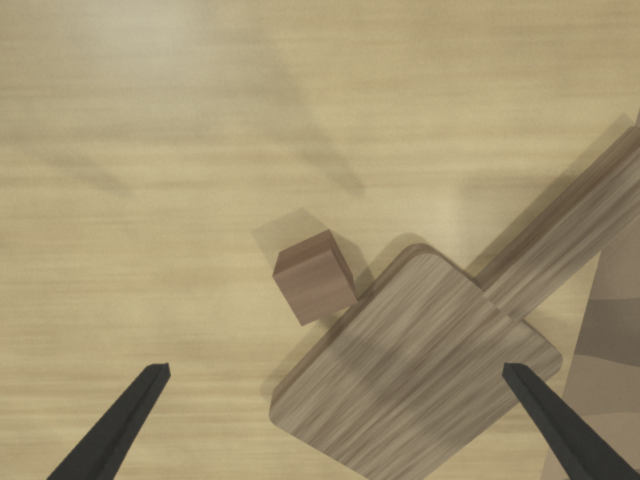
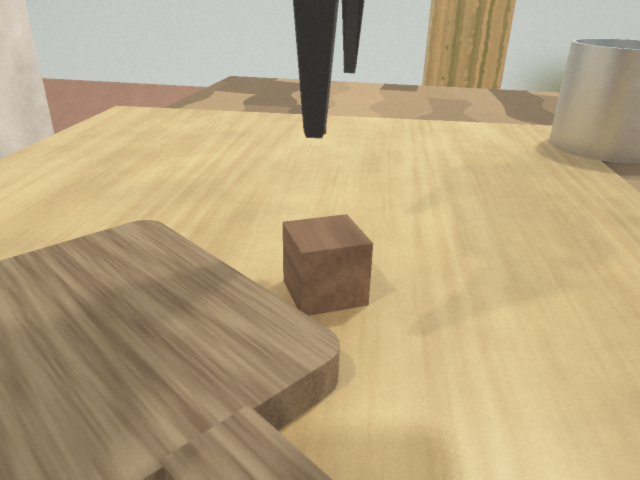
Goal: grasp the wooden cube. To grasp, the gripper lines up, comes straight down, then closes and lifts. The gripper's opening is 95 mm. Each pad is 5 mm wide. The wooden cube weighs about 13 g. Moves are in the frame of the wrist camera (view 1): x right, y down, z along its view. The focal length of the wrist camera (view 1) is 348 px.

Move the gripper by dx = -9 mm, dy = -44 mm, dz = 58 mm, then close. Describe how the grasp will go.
The fingers miss it, and close on air.

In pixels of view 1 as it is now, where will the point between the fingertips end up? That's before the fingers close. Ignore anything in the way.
(309, 224)

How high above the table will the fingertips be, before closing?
12 mm
